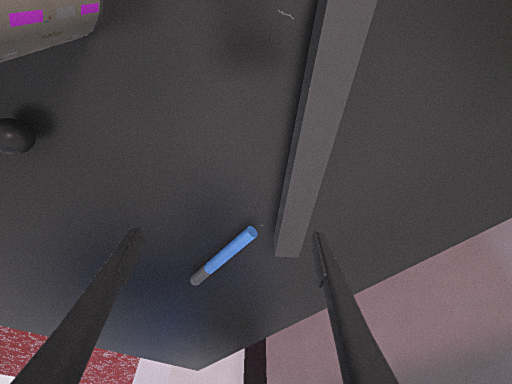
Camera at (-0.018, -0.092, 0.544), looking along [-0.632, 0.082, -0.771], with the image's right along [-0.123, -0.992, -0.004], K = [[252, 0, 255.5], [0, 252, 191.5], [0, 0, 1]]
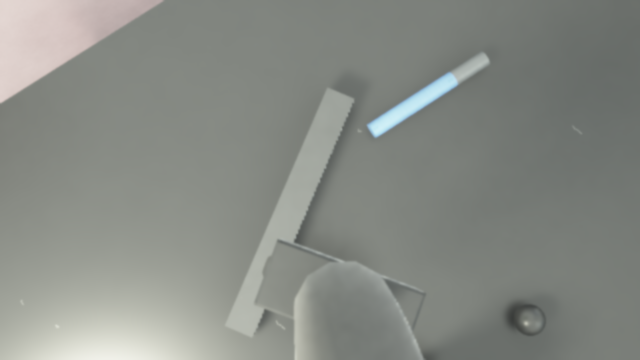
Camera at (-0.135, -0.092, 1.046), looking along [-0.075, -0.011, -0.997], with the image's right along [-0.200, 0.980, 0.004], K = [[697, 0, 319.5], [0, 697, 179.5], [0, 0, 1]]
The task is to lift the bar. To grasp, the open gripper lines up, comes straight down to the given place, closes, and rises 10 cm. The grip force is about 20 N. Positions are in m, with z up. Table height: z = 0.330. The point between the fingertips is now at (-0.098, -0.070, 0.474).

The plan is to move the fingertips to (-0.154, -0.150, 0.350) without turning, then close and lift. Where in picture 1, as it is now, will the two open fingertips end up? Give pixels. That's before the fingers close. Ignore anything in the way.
(299, 163) and (376, 165)

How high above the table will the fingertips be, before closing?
0.020 m

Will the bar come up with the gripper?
No
